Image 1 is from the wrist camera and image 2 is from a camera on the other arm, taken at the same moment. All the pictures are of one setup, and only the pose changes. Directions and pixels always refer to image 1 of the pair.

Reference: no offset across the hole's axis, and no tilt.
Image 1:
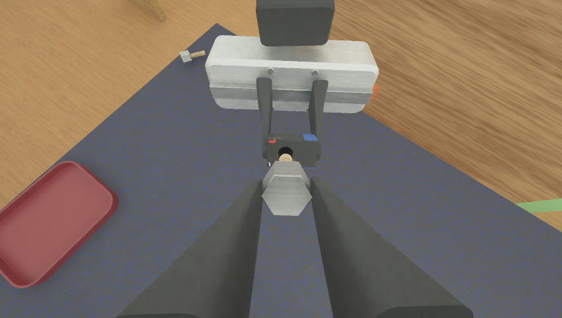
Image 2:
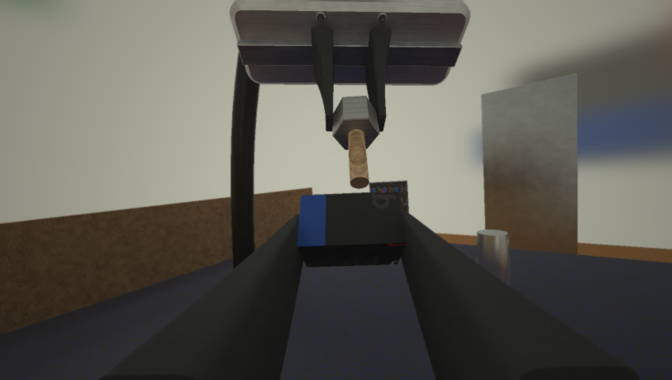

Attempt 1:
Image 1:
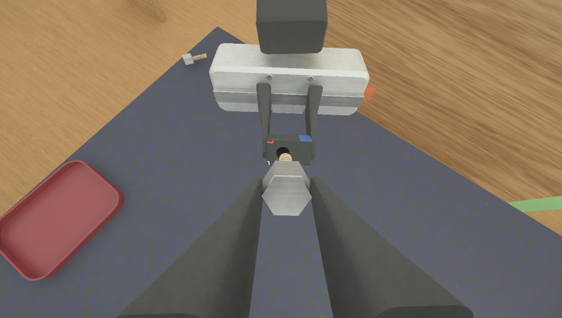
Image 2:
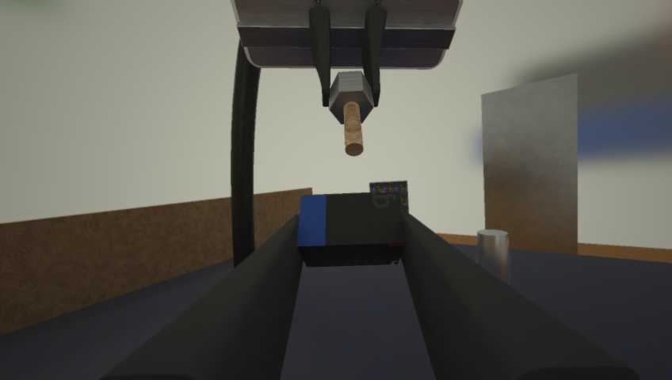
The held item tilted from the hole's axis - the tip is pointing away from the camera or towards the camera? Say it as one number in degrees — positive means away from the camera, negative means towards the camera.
0
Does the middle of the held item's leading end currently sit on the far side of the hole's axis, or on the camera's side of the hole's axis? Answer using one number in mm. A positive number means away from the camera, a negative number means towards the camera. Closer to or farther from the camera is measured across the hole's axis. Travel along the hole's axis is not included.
-4

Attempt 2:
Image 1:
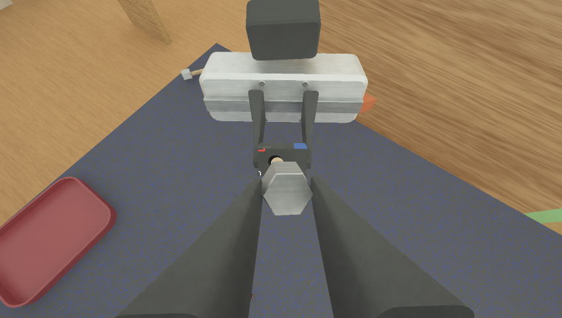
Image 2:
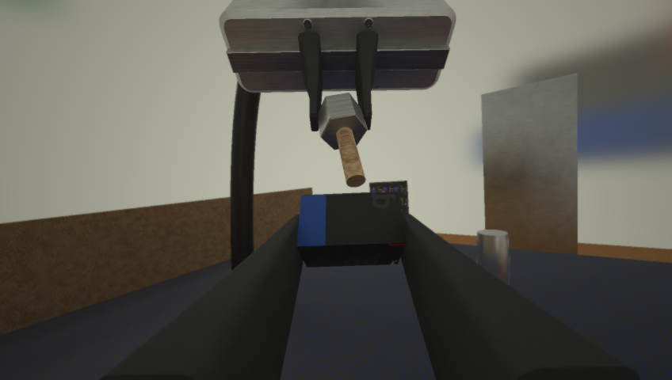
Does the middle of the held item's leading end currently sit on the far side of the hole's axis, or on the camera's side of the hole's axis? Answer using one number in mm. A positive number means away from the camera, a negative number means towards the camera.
-2

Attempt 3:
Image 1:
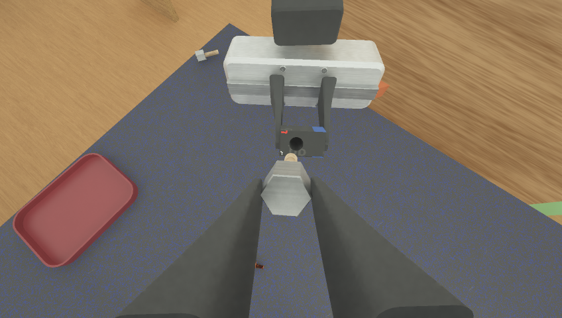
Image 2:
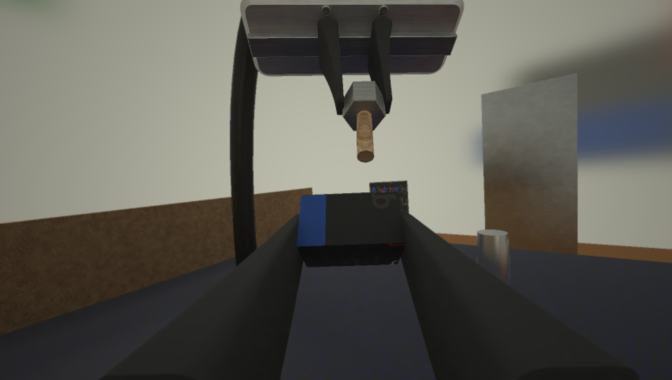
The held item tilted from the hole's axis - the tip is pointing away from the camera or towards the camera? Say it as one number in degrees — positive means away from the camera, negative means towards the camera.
0
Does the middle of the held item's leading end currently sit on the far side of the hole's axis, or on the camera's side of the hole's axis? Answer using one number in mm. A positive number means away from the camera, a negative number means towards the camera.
+2
